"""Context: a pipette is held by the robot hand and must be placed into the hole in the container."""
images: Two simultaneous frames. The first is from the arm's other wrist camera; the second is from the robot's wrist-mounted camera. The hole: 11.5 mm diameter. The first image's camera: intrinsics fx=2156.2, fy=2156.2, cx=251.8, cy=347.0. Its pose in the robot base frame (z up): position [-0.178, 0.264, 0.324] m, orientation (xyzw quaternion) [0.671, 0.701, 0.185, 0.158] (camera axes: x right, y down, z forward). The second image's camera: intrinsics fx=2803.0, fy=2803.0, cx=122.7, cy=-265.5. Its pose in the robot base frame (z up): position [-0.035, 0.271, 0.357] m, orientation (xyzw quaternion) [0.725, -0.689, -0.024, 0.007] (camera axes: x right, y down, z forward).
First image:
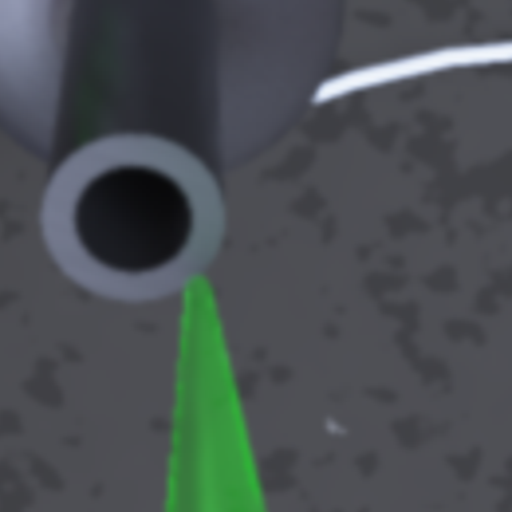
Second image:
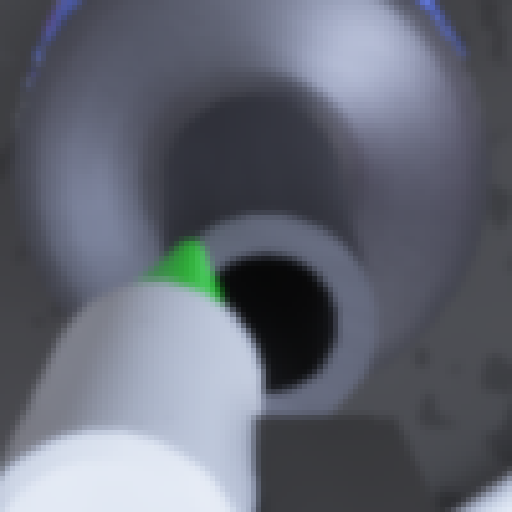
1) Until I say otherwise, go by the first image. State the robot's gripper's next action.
Swing the pipette's back end 2° to the left and 5° toward the viewer, pivoting on its tip. Shift the pipette 6.3 mm to the left and 5.8 mm toward the viewer. Then slide it straight in.
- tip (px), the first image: (197, 285)
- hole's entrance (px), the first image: (133, 219)
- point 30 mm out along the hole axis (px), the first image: (125, 369)
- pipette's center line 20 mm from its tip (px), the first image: (206, 402)
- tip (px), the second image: (190, 254)
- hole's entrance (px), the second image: (266, 323)
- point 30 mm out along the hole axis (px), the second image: (277, 433)
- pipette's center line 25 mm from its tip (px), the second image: (176, 306)
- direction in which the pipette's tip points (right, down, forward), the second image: [0.06, 0.04, 1.00]
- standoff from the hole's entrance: 2.2 mm
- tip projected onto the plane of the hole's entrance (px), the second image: (190, 247)
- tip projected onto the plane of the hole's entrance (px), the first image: (197, 275)
